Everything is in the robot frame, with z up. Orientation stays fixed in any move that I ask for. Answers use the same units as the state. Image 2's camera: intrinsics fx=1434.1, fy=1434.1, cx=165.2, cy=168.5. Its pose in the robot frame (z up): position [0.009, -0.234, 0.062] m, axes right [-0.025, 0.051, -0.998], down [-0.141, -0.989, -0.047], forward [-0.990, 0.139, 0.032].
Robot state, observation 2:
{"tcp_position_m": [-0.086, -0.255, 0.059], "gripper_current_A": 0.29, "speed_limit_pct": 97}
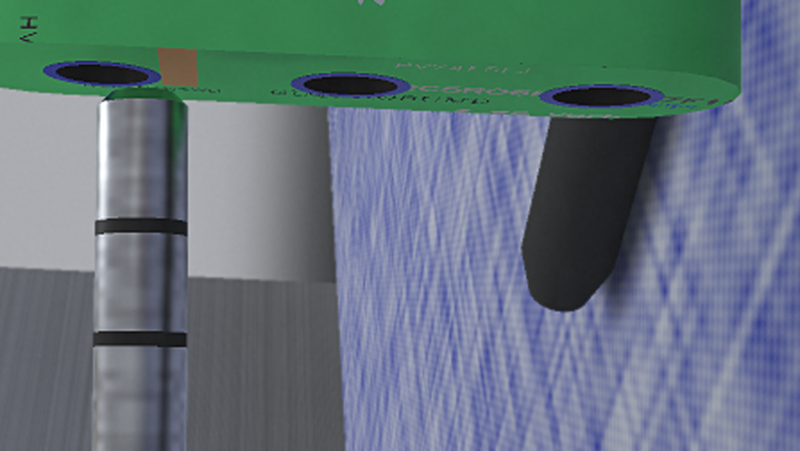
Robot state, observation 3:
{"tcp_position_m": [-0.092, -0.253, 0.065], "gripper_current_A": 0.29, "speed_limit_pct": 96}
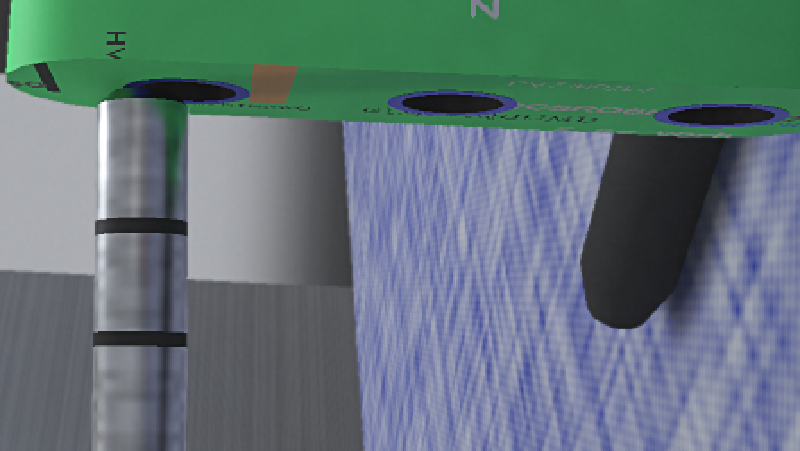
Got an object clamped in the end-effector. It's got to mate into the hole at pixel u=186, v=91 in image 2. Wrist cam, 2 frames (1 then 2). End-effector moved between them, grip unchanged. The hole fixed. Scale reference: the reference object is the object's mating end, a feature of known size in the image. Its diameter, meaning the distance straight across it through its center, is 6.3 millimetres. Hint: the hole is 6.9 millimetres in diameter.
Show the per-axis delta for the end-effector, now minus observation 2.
[-0.006, 0.002, 0.006]
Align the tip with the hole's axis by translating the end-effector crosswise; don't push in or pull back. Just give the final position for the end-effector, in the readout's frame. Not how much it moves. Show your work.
Now at [-0.092, -0.253, 0.065]
Move by [0.000, 0.000, -0.003]
x: -0.092 + 0.000 = -0.092
y: -0.253 + 0.000 = -0.253
z: 0.065 - 0.003 = 0.062
Answer: [-0.092, -0.253, 0.062]
